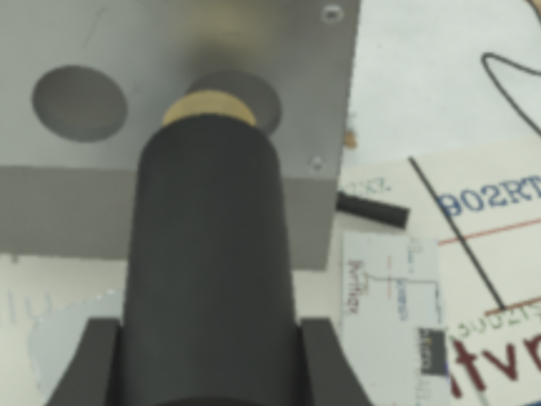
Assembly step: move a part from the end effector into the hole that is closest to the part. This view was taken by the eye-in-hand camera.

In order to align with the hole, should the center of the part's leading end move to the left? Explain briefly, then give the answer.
Tip at [209, 129], hole at [232, 110]
Gap along the axis ≈ 11.9 mm
Pushed straight in, it lands at [212, 97]
Its miss has a component of 20.6 px to the left
Scale that way ≈ 4.16 px/mm
Offset = 20.6 / 4.16 = 5.0 mm
Final answer: No
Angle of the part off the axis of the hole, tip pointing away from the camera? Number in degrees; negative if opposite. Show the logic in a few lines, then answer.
Tip at [209, 129]
50 mm back along its center line: [209, 279]
If it were straight, that would be at [188, 299]
The difference has a component of 19.5 px nearer to the camera
At about 3.43 px/mm, that's 19.5 / 3.43 = 5.7 mm
Its back end leans asin(5.7 / 50) = 7° that way, so its tip points further from the camera
Final answer: 7
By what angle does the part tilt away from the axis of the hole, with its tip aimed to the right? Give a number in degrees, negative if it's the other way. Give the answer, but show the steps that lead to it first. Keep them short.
Tip at [209, 129]
50 mm back along its center line: [209, 279]
If it were straight, that would be at [188, 299]
The difference has a component of 18.3 px to the right
At about 5.39 px/mm, that's 18.3 / 5.39 = 3.4 mm
Its back end leans asin(3.4 / 50) = 4° that way, so its tip points to the left
Final answer: -4
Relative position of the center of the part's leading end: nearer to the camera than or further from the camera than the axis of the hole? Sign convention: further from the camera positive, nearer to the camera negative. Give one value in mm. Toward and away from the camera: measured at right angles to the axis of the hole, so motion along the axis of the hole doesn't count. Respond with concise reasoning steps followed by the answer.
Tip at [209, 129], hole at [232, 110]
Gap along the axis ≈ 11.9 mm
Pushed straight in, it lands at [212, 97]
Its miss has a component of 11.2 px nearer to the camera
Scale that way ≈ 3.27 px/mm
Offset = 11.2 / 3.27 = 3.4 mm
Final answer: -3.4
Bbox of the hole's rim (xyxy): [182, 70, 282, 148]
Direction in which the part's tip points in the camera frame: [0.02, -0.65, 0.76]
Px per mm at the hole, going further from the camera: 3.2
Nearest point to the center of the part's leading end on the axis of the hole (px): [229, 142]
